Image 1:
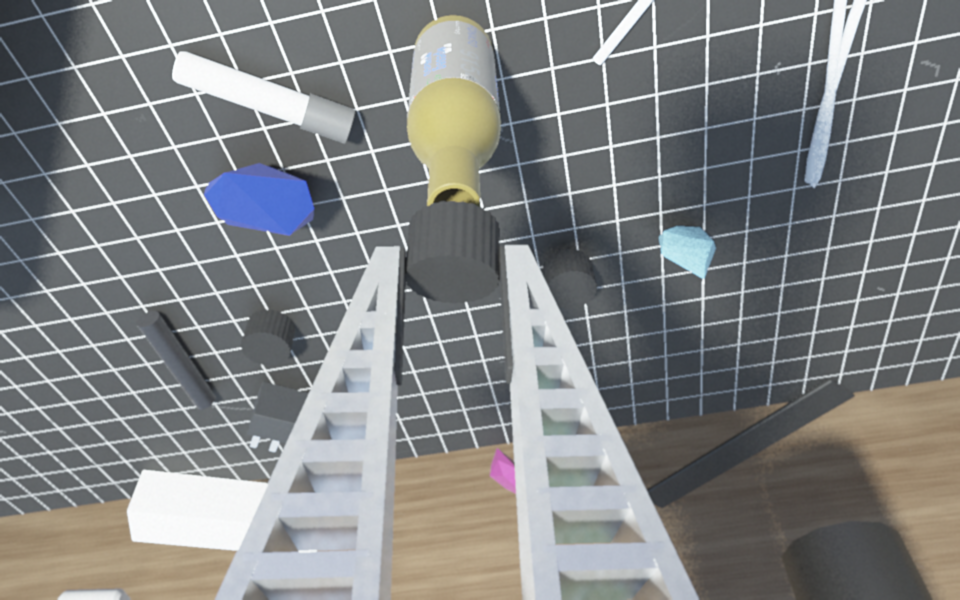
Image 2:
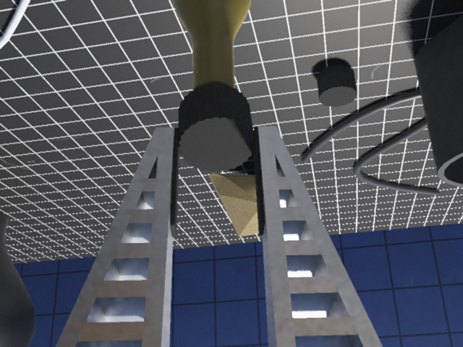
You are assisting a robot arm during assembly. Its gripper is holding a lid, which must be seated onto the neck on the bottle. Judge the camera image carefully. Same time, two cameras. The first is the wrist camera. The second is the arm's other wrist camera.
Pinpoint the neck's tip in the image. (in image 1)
(454, 206)
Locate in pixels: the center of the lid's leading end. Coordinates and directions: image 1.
(454, 228)
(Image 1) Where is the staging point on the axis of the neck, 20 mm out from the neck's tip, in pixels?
(454, 270)
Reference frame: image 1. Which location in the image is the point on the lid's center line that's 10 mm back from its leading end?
(452, 272)
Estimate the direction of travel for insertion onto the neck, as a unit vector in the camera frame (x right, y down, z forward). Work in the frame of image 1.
[-0.03, -0.68, 0.74]
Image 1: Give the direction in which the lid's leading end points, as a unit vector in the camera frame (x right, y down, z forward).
[0.02, -0.88, 0.48]
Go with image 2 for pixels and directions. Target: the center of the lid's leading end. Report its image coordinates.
(214, 112)
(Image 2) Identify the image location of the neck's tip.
(214, 93)
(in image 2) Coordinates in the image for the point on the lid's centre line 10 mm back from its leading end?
(216, 140)
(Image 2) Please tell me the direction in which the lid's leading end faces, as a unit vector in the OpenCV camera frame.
[-0.08, -0.73, 0.68]
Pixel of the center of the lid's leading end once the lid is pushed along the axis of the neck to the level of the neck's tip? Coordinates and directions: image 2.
(213, 91)
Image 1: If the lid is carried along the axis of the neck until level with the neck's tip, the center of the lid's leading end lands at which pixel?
(454, 210)
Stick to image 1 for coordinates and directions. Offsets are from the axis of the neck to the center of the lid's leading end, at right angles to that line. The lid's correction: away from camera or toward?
Toward the camera.
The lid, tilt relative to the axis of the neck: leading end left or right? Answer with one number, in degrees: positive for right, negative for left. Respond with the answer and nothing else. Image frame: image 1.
+2
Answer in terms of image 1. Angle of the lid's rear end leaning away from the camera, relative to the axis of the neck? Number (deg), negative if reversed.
+19
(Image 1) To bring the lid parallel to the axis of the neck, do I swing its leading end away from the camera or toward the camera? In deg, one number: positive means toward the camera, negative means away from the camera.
-19
